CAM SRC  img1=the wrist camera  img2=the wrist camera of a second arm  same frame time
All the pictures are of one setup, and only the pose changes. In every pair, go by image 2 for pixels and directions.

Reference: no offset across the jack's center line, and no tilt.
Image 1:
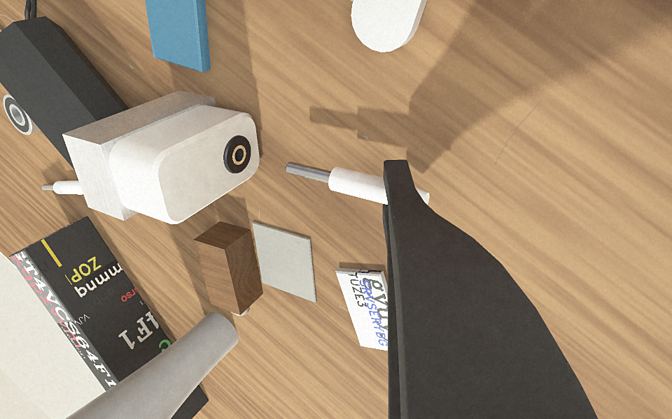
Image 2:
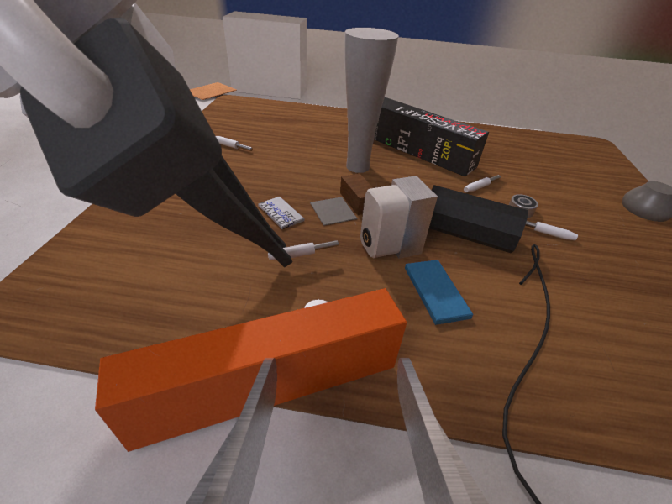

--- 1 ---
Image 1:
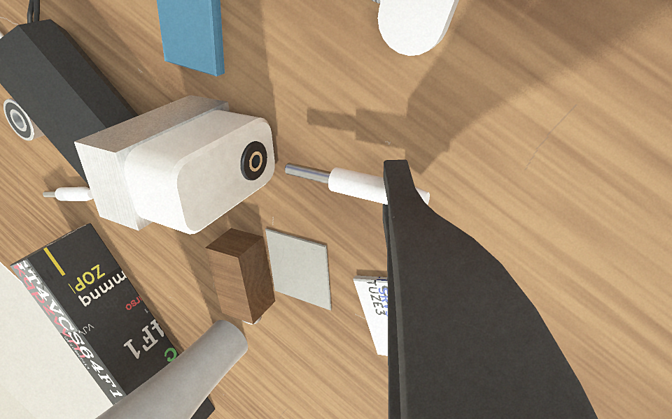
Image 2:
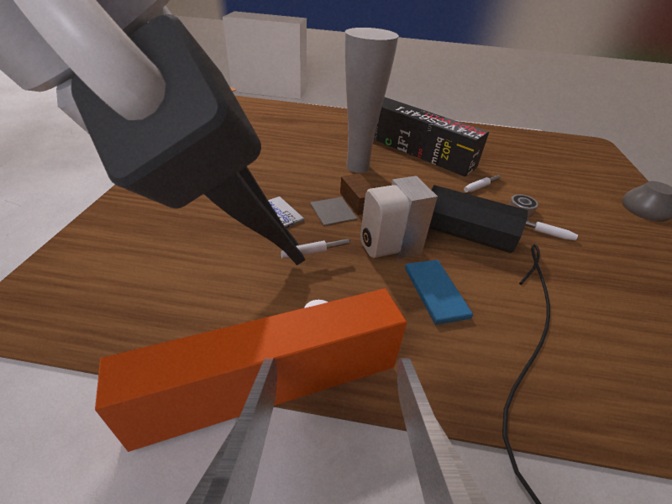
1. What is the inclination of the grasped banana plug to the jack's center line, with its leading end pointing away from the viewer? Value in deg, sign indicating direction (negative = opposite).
0
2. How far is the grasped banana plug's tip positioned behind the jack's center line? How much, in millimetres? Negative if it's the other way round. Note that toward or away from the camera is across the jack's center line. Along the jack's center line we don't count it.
0.2
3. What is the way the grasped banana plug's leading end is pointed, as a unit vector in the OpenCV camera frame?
[0.93, -0.19, 0.30]

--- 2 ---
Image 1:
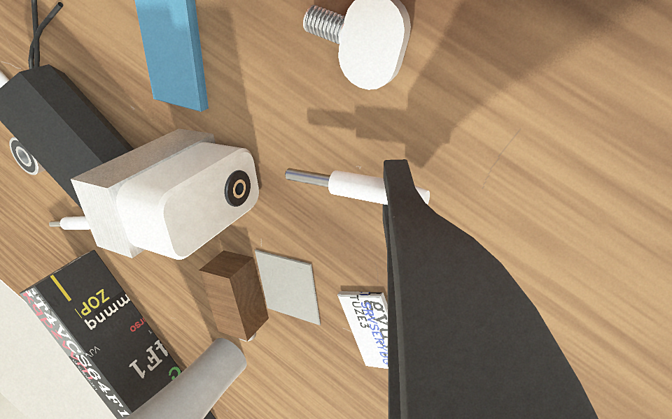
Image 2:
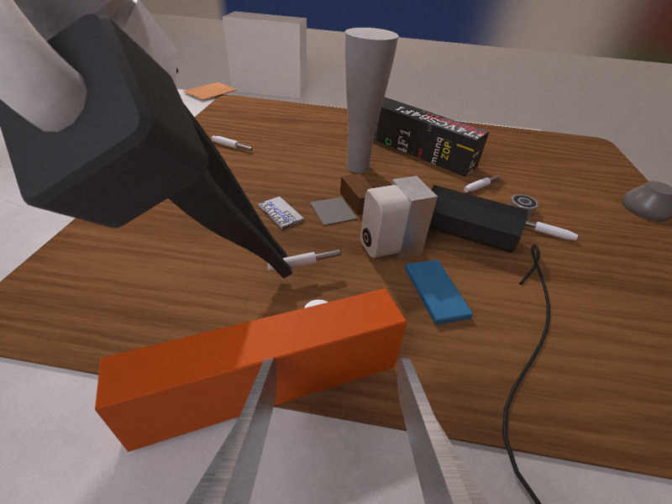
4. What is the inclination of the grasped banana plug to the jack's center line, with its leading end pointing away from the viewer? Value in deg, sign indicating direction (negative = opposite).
0
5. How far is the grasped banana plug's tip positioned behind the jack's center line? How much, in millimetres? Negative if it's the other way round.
-8.3
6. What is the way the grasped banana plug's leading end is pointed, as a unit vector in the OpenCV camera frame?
[0.94, -0.19, 0.30]
